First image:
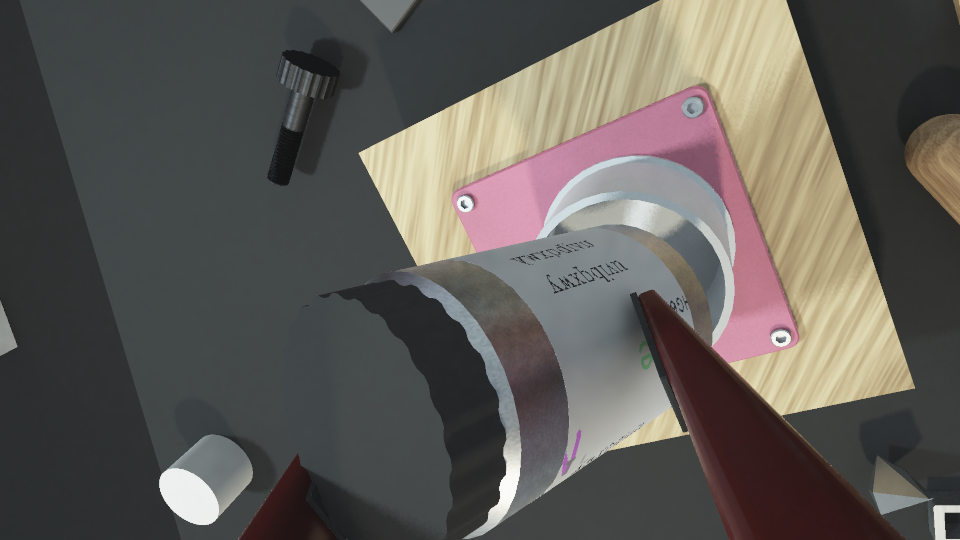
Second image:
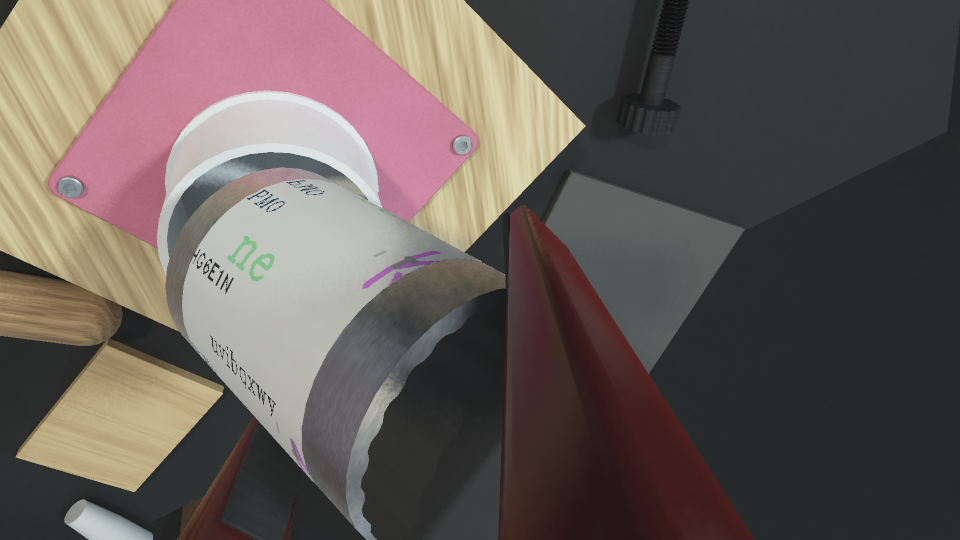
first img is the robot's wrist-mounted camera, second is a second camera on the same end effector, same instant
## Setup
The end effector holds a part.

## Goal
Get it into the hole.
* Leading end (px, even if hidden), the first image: (623, 318)
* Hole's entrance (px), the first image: (624, 290)
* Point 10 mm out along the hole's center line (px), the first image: (620, 305)
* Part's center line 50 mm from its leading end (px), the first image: (498, 371)
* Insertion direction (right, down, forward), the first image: [0.30, -0.38, 0.88]
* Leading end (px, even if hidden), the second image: (271, 266)
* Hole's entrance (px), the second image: (279, 247)
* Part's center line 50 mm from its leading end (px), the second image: (392, 360)
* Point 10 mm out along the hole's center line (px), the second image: (279, 267)
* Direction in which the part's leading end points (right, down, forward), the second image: [-0.69, -0.38, 0.62]
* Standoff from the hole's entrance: 12.3 mm
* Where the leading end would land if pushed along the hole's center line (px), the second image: (270, 241)
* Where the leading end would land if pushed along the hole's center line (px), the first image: (627, 299)
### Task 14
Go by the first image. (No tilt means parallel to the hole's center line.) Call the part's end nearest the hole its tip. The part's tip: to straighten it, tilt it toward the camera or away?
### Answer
Toward, by 4.4°.
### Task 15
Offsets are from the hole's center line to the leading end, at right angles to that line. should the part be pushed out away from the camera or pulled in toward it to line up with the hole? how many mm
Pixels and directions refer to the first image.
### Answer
pulled in toward the camera, 2.4 mm
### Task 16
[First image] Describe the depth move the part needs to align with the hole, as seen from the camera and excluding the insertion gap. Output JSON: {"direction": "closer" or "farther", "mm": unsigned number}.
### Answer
{"direction": "closer", "mm": 2.4}
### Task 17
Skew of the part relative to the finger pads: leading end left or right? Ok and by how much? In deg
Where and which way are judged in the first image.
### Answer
Right, 32.0°
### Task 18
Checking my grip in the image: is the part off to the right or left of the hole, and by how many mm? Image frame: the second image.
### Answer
Left, 2.1 mm
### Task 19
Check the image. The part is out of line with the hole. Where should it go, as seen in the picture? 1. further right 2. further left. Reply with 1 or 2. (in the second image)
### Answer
1
